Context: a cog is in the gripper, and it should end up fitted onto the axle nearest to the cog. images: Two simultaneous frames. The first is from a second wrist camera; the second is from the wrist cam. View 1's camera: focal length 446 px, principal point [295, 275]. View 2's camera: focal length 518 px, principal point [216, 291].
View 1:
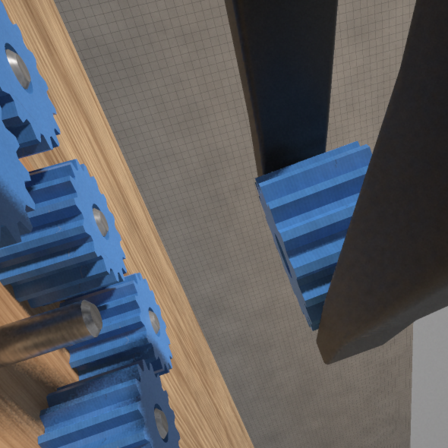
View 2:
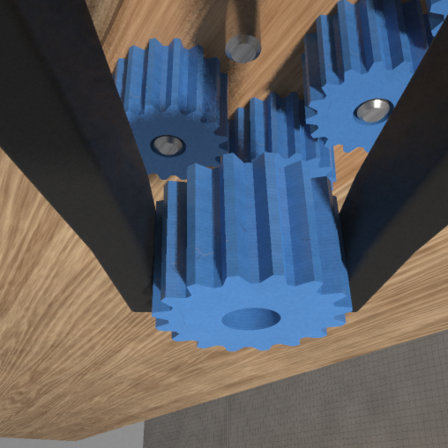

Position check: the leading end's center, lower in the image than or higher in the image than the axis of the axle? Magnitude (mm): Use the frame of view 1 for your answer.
0.3 mm higher
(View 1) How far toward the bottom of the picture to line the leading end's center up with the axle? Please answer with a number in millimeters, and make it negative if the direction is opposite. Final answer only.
0.3
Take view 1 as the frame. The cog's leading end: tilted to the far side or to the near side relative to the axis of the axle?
far side
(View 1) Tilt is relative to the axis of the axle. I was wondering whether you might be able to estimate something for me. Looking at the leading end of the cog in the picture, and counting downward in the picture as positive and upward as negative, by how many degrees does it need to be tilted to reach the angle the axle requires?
-3°
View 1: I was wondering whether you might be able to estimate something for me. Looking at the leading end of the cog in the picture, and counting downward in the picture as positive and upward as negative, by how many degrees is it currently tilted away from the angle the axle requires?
+3°
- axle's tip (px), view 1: [96, 316]
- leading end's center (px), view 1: [283, 255]
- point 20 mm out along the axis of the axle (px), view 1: [186, 287]
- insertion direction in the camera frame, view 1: [-0.94, 0.31, -0.12]
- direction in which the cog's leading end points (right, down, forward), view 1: [-0.93, 0.36, -0.06]
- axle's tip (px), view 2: [243, 53]
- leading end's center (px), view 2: [245, 211]
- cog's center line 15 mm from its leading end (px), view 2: [248, 277]
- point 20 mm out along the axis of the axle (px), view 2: [244, 123]
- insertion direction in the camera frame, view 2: [0.01, -0.93, 0.36]
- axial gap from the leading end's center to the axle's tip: 42.7 mm
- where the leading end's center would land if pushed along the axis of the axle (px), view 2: [243, 51]
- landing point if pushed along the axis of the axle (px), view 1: [95, 315]
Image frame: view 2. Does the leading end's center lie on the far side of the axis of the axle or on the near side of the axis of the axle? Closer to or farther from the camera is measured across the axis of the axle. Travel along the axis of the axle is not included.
near side
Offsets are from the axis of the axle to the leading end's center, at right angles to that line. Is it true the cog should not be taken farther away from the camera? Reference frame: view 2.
No
